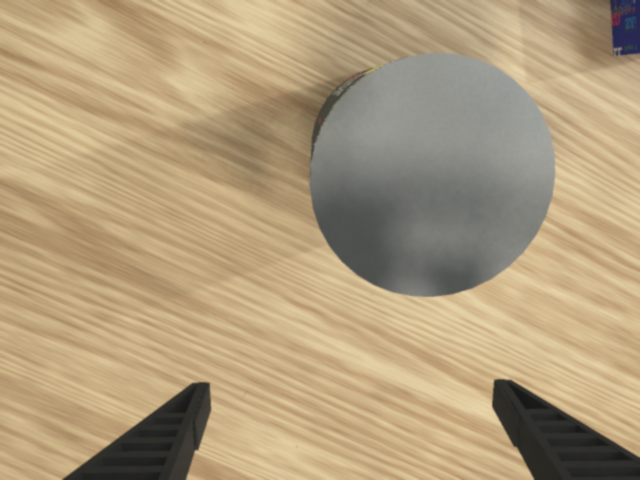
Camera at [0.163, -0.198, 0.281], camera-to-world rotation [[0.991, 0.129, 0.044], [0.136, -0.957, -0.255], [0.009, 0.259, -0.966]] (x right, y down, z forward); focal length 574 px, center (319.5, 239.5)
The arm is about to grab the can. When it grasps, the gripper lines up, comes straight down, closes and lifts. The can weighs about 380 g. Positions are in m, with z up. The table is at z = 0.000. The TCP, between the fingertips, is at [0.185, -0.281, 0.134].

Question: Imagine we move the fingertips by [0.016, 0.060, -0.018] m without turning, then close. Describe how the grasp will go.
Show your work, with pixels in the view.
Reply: Open fingertips: [294, 186] and [571, 184]
Their height above the table: 0.116 m
Way in: clear.
Between the pads: nothing. They close 0.006 m short of it.
Answer: The fingers miss it, and close on air.

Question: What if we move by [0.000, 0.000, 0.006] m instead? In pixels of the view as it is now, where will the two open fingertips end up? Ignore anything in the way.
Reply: [206, 408] and [499, 405]

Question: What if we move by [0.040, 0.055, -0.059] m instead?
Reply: [361, 189] and [582, 188]

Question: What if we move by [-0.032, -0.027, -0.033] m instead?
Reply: [128, 403] and [358, 400]
